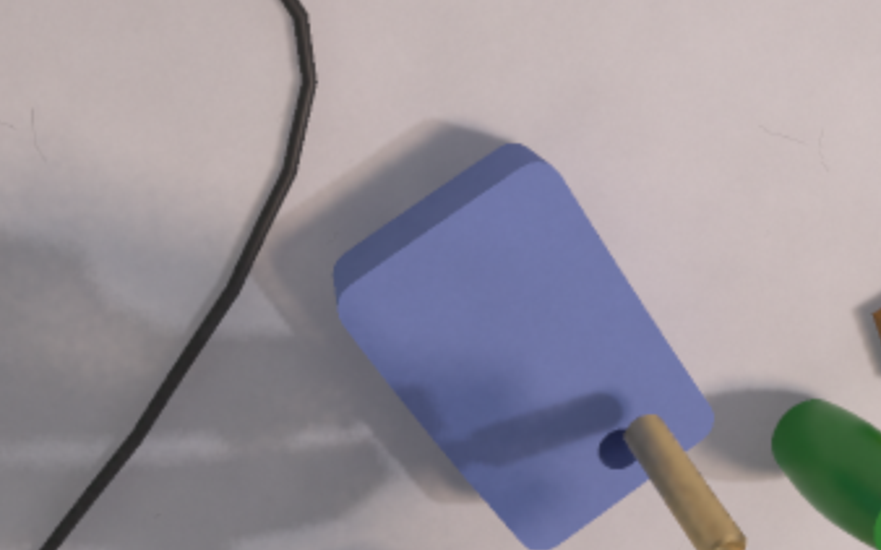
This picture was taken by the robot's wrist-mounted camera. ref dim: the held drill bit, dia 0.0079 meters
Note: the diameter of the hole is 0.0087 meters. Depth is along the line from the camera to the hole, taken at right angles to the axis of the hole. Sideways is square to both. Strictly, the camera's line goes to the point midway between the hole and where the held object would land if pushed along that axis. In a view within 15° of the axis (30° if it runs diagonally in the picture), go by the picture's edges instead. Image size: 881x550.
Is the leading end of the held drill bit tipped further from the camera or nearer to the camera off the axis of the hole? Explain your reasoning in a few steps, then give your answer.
If it were straight, the held drill bit would be seen about 32° from end-on
It's seen about 49° from end-on
Its rear end leans 49 - 32 = 17° further from the camera, so its leading end points nearer to the camera
=> nearer
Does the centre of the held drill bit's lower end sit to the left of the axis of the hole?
no
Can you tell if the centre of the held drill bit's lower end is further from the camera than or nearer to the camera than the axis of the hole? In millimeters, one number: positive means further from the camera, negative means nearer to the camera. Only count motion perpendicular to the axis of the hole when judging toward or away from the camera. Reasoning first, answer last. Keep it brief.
Leading end at [642, 428], hole at [619, 449]
Gap along the axis ≈ 7.1 mm
Pushed straight in, it lands at [629, 412]
Its miss has a component of 23.1 px nearer to the camera
Scale that way ≈ 4.55 px/mm
Offset = 23.1 / 4.55 = 5.1 mm
=> -5.1
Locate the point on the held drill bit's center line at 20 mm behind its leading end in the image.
[692, 502]
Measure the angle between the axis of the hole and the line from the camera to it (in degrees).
32 degrees
